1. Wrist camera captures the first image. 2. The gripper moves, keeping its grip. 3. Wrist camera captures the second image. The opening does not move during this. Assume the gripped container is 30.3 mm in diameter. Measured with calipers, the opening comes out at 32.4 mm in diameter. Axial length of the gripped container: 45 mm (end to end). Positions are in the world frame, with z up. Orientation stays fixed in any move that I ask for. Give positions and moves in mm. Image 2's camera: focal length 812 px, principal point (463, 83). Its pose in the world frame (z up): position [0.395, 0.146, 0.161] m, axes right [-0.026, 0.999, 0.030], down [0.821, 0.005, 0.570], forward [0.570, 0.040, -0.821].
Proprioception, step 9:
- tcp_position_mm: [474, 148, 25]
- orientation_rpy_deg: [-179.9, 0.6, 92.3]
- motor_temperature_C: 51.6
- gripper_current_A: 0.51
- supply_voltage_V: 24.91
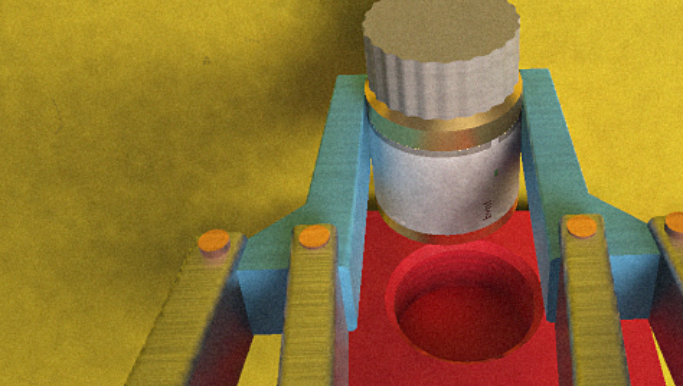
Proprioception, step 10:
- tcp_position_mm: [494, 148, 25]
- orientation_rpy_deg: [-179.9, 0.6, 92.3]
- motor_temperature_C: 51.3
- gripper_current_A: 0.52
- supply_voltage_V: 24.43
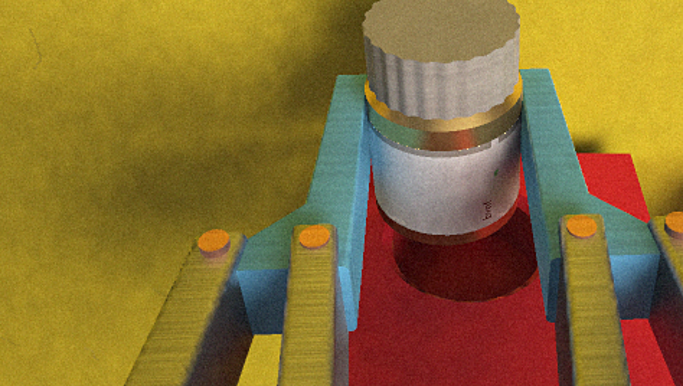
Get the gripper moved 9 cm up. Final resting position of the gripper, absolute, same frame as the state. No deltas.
[494, 148, 115]
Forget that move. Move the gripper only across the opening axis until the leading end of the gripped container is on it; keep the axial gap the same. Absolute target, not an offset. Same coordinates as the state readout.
[494, 152, 29]
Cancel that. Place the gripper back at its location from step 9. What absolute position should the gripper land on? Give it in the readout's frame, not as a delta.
[474, 148, 25]
